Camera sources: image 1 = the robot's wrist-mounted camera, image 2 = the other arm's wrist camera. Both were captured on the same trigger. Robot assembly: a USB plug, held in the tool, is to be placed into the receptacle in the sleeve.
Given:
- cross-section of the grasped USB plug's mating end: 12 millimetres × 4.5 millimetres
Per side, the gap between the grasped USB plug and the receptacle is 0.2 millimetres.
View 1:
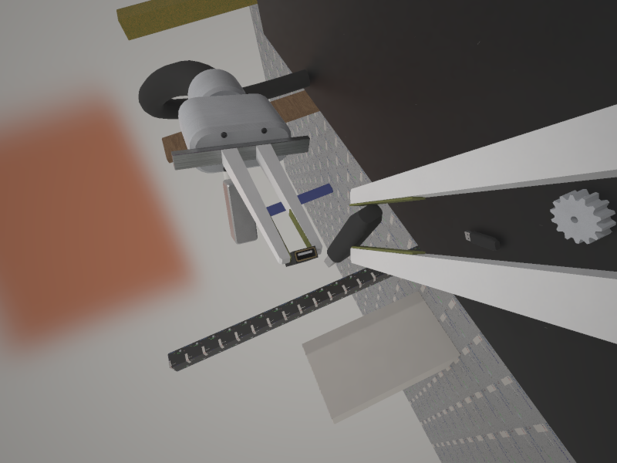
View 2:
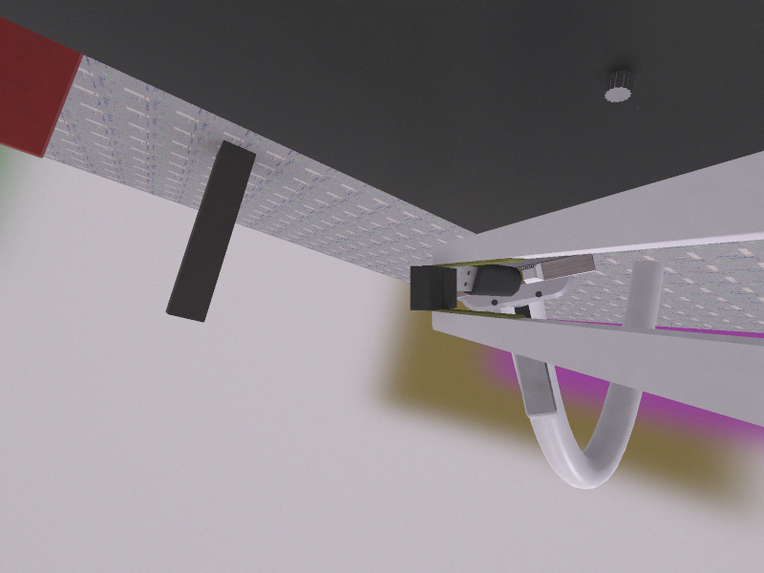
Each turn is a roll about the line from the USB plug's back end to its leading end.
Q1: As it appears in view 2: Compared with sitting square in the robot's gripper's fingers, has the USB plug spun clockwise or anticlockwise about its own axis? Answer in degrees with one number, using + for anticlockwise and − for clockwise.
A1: -31
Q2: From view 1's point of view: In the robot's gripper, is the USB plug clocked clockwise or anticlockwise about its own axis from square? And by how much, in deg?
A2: Anticlockwise, 31 degrees
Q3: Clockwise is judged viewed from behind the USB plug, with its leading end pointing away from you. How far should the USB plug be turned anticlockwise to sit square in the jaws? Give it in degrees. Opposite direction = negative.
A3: -31
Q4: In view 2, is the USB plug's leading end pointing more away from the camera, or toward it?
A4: Toward
